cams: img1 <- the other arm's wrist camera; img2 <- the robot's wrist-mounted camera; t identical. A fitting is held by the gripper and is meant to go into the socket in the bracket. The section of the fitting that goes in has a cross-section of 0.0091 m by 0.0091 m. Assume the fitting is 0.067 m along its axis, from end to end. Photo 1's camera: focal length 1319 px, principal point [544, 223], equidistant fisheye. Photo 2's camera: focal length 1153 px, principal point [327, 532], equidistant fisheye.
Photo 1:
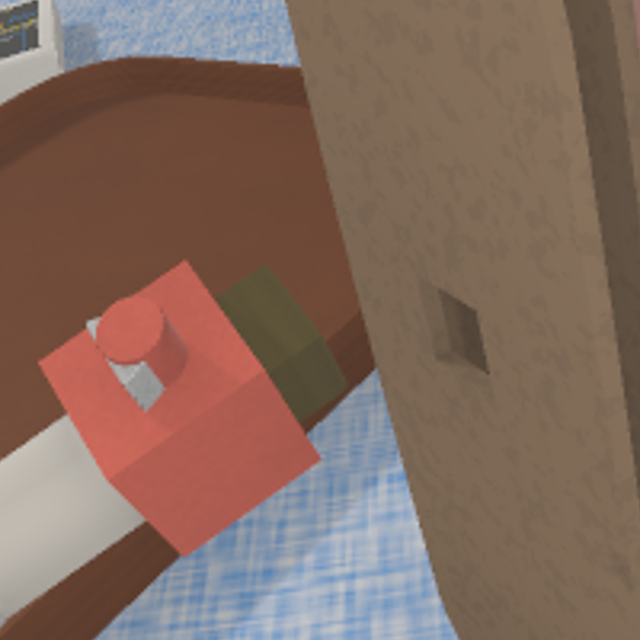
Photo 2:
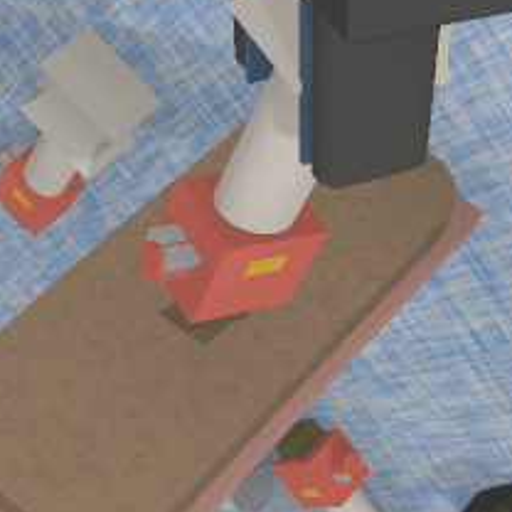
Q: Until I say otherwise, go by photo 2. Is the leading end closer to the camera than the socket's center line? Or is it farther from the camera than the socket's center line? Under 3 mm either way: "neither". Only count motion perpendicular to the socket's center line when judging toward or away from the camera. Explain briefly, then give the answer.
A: Photo 2: leading end at [204, 302], socket at [201, 311]
Photo 1: leading end at [308, 325], socket at [454, 336]
Let g be the gap along the axis, d the offset away from photo 2's camera, and s the offset to the right in photo 2
s ≈ 0.3 mm
In photo 2 it looks 1.3 mm out along the axis: 0.59 g + 0.81 d = 1.3
In photo 1 it looks 10.4 mm out along the axis: 0.92 g + 0.02 d + 0.39 s = 10.4
Solving: g = 11.3 mm, d = -6.6 mm
Answer: Closer

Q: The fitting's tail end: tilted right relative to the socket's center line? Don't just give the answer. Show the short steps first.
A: Leading end at [204, 302]
30 mm back along its center line: [282, 151]
If it were straight, that would be at [226, 161]
The difference has a component of 55.4 px right
At about 8.04 px/mm, that's 55.4 / 8.04 = 6.9 mm
Its tail end leans asin(6.9 / 30) = 13° that way, so its leading end points left
Answer: Yes

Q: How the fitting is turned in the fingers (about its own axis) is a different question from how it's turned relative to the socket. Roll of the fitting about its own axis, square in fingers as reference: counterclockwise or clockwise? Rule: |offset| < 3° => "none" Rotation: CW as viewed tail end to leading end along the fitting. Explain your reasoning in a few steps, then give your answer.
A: Across its leading end, its midline runs from [190, 280] to [219, 325]
Square in the fingers, that would run from [196, 280] to [213, 325]
So it's rolled about 12° counterclockwise
Answer: Counterclockwise

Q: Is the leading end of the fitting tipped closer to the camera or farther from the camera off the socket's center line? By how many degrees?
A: Closer, 8°

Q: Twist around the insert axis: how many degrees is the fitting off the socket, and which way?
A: 22°, clockwise

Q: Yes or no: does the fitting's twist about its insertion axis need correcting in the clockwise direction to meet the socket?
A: No
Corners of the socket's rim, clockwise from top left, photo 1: [415, 273], [476, 310], [494, 400], [435, 359]
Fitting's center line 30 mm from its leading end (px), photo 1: [19, 529]
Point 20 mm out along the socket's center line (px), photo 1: [257, 442]
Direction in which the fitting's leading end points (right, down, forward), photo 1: [0.79, -0.56, 0.27]
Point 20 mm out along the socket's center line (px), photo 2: [213, 229]
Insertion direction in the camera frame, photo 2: [-0.17, 0.42, 0.89]
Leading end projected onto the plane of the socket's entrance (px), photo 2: [198, 346]
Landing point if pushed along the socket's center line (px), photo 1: [418, 269]
